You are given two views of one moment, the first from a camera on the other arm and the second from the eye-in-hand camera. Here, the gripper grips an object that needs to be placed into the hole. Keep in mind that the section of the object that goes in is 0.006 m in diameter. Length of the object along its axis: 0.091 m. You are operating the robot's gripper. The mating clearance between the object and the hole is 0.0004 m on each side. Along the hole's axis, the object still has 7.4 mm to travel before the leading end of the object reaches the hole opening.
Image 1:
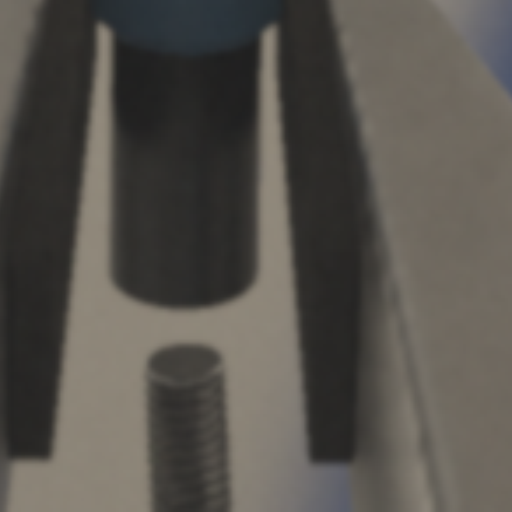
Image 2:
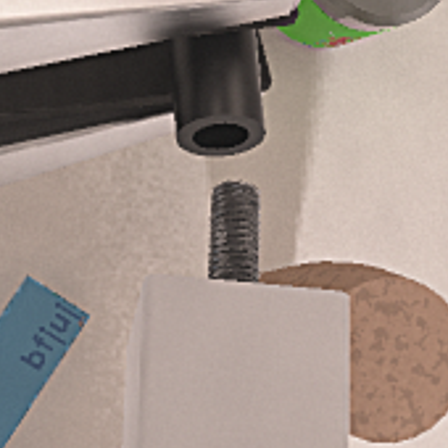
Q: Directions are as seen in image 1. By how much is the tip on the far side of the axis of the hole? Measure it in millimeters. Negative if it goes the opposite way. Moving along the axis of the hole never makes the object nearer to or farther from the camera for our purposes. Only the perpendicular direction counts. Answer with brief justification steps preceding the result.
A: Image 1: tip at (184, 360), hole at (183, 268)
Image 2: tip at (235, 191), hole at (220, 136)
Let g be the gap along the axis, d the offset away from image 1's camera, and s the offset to the right in image 1
s ≈ 0.2 mm
In image 1 it looks 5.9 mm out along the axis: 0.88 g - 0.47 d = 5.9
In image 2 it looks 1.2 mm across the axis (right is positive): 0.98 d + 0.2 s = 1.2
Solving: g = 7.3 mm, d = 1.2 mm
=> 1.2

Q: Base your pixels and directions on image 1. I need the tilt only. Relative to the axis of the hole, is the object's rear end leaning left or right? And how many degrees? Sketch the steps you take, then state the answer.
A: Tip at (184, 360)
10 mm back along its center line: (191, 505)
If it were straight, that would be at (182, 495)
The difference has a component of 8.9 px right
At about 13.89 px/mm, that's 8.9 / 13.89 = 0.6 mm
Its rear end leans asin(0.6 / 10) = 3° that way, so its tip points left
=> 3 degrees right

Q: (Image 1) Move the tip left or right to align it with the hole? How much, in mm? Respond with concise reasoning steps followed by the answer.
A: Tip at (184, 360), hole at (183, 268)
Gap along the axis ≈ 7.4 mm
Pushed straight in, it lands at (185, 259)
Its miss has a component of 2.4 px right
Scale that way ≈ 13.96 px/mm
Offset = 2.4 / 13.96 = 0.2 mm
=> 0.2 mm left

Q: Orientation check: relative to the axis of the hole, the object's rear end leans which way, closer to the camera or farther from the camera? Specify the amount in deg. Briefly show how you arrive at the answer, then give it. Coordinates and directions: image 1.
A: Tip at (184, 360)
10 mm back along its center line: (191, 505)
If it were straight, that would be at (182, 495)
The difference has a component of 10.8 px closer to the camera
At about 9.3 px/mm, that's 10.8 / 9.3 = 1.2 mm
Its rear end leans asin(1.2 / 10) = 7° that way, so its tip points farther from the camera
=> 7 degrees closer
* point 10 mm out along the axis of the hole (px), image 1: (181, 406)
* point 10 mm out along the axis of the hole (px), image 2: (227, 212)
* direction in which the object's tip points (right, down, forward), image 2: [0.02, -0.90, 0.44]
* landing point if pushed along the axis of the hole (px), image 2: (231, 136)
